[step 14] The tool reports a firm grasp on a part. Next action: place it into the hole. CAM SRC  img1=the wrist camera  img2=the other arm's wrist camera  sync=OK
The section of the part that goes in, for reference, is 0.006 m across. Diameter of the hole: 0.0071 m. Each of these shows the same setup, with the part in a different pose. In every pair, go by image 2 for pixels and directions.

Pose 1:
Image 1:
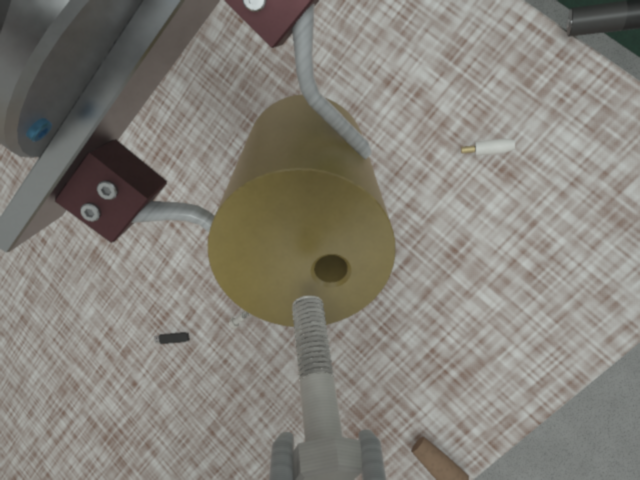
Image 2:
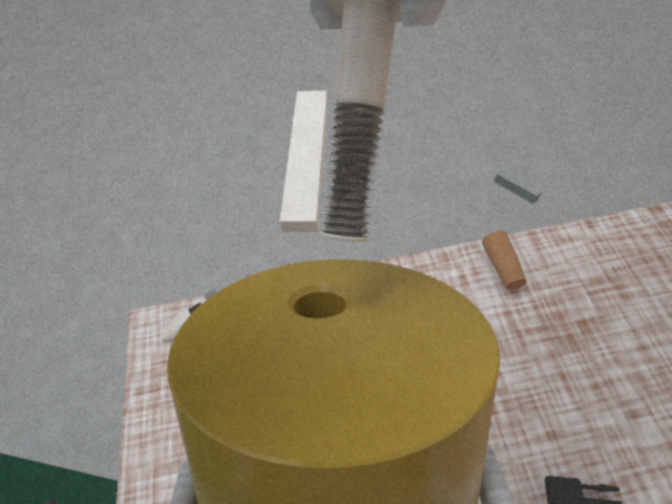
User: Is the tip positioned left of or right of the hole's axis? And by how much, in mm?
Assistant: Right, 3.4 mm
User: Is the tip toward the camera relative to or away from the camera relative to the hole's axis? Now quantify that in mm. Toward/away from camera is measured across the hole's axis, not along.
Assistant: Toward, 3.5 mm
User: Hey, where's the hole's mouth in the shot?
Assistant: (319, 300)
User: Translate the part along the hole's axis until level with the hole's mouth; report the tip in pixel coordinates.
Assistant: (346, 313)

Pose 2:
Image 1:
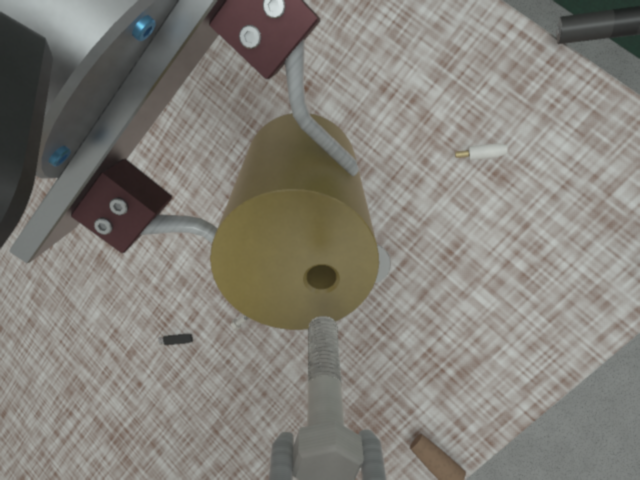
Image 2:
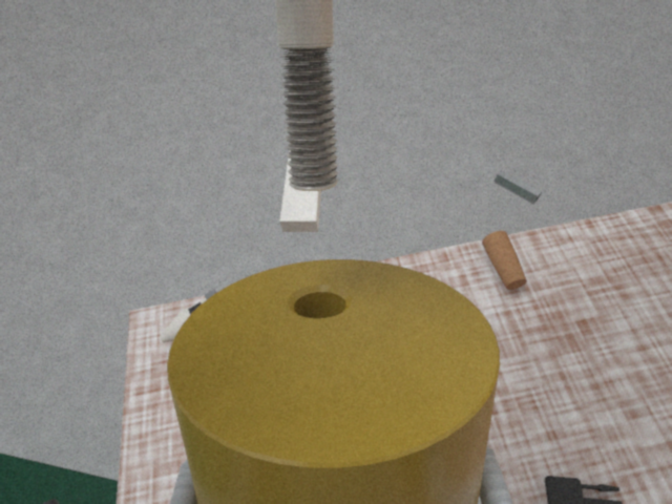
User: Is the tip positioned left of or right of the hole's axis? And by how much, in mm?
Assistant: 0.0 mm
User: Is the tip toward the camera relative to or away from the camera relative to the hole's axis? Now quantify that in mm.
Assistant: 0.0 mm
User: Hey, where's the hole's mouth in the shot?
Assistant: (319, 300)
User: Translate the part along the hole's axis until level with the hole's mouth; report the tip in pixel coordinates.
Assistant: (319, 300)

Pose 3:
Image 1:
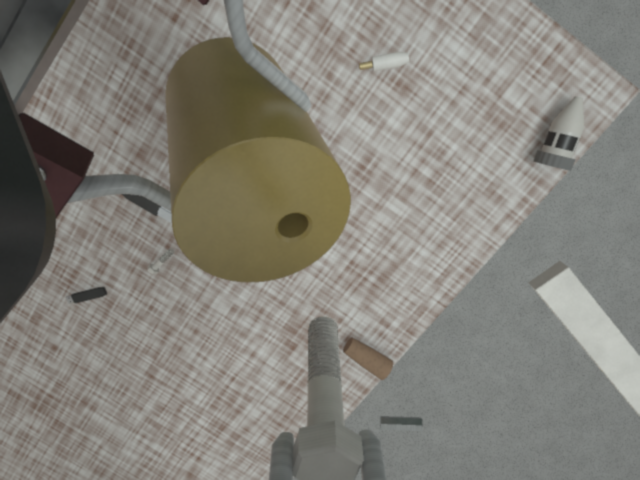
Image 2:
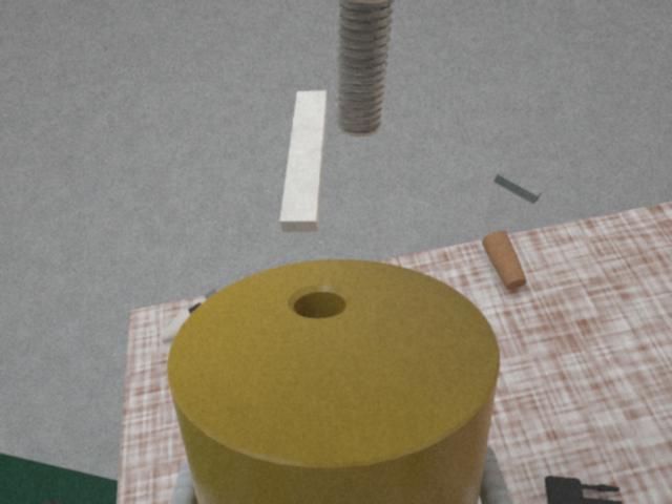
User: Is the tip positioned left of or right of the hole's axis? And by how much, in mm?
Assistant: Right, 5.6 mm
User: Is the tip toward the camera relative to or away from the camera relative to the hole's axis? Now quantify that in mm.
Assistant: Away, 6.4 mm
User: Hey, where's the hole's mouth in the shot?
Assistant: (319, 300)
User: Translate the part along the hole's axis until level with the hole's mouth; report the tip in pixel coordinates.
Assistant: (359, 276)
